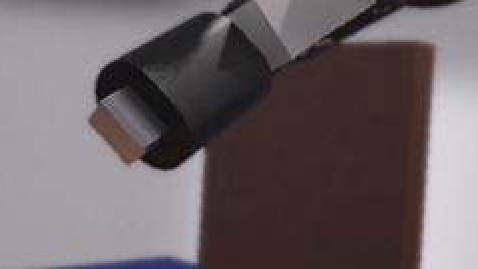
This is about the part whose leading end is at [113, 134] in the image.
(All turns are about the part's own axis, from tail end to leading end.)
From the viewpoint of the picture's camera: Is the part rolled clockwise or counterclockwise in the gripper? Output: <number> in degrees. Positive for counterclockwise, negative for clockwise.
14

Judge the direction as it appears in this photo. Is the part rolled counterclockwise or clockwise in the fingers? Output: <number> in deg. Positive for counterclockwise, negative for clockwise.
14

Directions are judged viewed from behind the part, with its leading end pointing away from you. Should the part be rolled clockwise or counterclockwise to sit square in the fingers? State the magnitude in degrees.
14° counterclockwise
